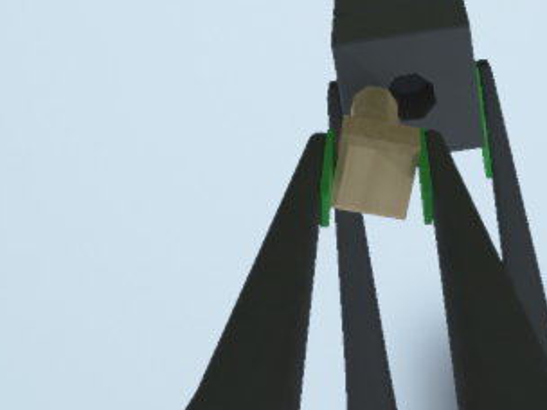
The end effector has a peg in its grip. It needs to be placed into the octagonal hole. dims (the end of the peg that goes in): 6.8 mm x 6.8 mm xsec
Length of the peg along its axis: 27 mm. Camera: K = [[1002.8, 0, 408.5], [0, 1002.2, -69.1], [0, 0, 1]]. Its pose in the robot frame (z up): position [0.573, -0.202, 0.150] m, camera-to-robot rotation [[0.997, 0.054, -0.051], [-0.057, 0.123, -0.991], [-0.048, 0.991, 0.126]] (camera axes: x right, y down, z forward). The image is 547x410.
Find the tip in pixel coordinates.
[373, 107]
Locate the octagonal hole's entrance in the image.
[409, 97]
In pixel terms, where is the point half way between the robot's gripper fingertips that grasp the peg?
[375, 142]
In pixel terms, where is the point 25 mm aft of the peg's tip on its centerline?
[374, 173]
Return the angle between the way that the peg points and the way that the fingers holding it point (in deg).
0°
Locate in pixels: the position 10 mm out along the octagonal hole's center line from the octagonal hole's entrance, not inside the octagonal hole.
[412, 128]
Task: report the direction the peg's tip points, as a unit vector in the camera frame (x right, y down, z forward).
[-0.04, -0.17, 0.98]
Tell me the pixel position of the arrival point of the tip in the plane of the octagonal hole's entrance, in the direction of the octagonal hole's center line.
[373, 102]
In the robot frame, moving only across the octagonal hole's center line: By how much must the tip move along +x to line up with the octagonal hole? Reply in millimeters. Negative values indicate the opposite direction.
6
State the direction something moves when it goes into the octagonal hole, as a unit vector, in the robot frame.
[-0.11, -0.98, -0.17]
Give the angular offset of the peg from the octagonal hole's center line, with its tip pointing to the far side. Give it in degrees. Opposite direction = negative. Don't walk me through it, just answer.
7
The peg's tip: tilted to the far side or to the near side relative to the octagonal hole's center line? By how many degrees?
Far side, 7°
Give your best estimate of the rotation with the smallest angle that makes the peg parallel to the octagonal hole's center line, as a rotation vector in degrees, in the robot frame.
[7, -1, -1]
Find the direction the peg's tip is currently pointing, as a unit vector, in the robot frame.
[-0.10, -0.99, -0.04]
